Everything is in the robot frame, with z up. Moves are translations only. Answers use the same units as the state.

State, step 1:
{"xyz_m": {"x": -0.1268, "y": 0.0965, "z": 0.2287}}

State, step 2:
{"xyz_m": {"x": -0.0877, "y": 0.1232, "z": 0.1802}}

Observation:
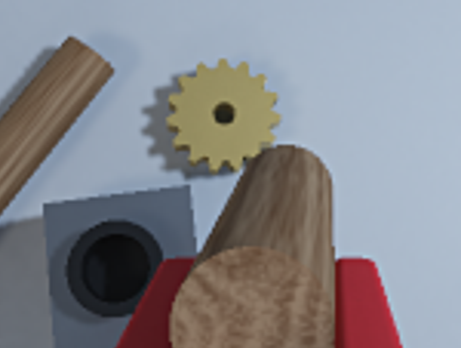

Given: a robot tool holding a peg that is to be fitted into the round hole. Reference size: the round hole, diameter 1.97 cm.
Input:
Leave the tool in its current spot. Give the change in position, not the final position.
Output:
{"x": 0.0000, "y": 0.0000, "z": 0.0000}

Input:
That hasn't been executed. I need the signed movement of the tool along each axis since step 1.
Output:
{"x": 0.0391, "y": 0.0267, "z": -0.0485}
